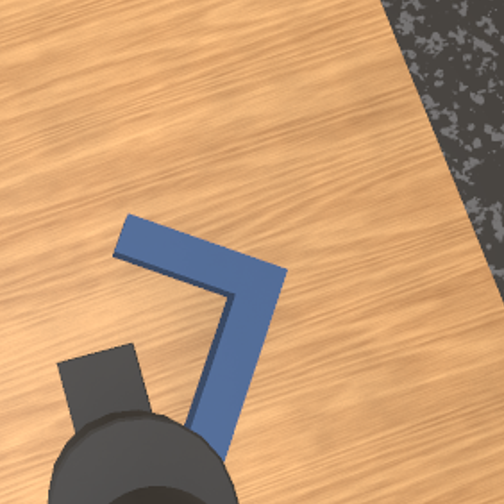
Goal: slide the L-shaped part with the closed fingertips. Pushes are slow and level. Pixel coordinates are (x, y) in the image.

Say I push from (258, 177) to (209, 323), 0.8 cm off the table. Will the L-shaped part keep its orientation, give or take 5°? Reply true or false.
true
